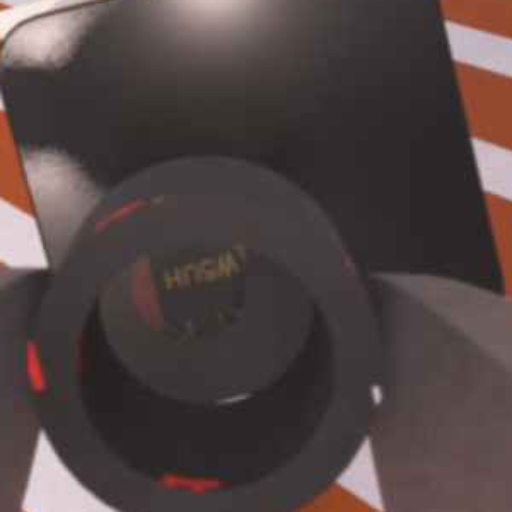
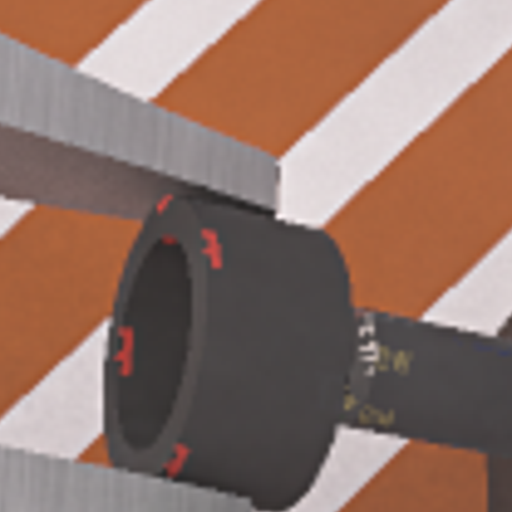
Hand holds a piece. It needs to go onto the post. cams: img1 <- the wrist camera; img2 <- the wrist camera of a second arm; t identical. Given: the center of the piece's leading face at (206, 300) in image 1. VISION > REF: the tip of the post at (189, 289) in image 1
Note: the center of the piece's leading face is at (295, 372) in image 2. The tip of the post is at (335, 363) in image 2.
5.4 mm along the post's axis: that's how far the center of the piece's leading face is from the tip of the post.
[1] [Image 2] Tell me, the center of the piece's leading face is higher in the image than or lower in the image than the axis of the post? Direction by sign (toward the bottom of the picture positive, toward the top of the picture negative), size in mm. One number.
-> +2.0
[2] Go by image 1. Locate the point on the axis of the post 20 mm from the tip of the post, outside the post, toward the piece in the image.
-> (184, 359)
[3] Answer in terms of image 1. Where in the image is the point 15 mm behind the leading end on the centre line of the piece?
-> (205, 354)
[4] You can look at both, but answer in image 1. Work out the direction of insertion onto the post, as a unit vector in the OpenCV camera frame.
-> [0.01, -0.09, 1.00]
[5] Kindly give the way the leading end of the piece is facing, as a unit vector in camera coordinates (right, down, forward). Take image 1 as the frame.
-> [0.01, -0.09, 1.00]
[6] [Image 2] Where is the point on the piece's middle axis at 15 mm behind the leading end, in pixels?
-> (177, 348)
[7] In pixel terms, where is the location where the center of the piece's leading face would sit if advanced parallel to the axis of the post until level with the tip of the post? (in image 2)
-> (336, 380)
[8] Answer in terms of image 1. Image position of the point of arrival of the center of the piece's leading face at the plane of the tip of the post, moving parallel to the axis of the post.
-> (206, 284)
